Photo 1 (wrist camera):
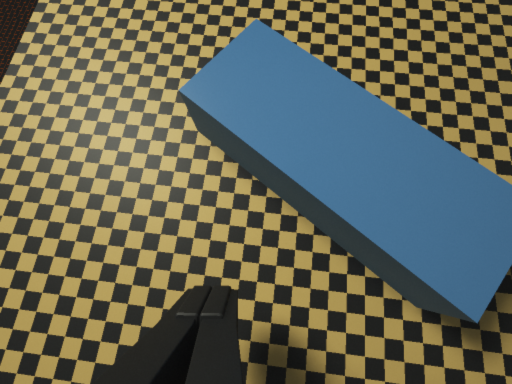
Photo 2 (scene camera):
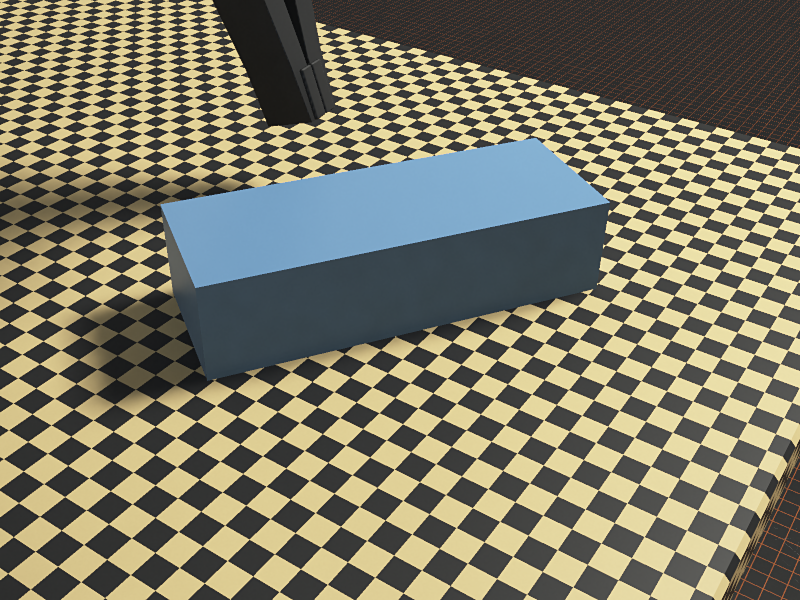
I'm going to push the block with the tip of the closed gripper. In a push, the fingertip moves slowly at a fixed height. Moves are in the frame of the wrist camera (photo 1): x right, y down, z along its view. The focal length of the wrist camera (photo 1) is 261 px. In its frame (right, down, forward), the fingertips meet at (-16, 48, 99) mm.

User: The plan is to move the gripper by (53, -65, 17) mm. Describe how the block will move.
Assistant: It slides along with almost no turn.

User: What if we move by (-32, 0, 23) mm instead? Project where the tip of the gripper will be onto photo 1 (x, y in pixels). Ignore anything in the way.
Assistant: (153, 295)

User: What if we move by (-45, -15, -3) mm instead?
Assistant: (90, 283)
